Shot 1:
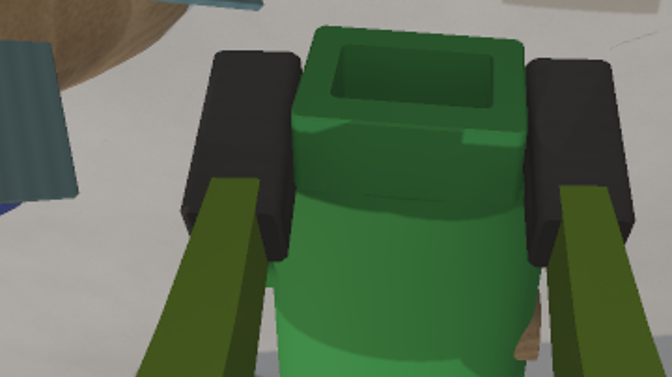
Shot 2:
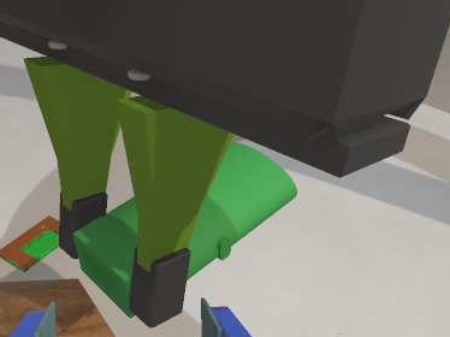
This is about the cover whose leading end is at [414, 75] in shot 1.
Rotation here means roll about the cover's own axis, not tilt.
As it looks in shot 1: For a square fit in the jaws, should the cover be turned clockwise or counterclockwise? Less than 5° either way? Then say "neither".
neither
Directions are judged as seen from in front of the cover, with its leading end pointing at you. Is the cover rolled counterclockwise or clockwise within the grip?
Clockwise
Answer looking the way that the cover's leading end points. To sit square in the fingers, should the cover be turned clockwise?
Yes
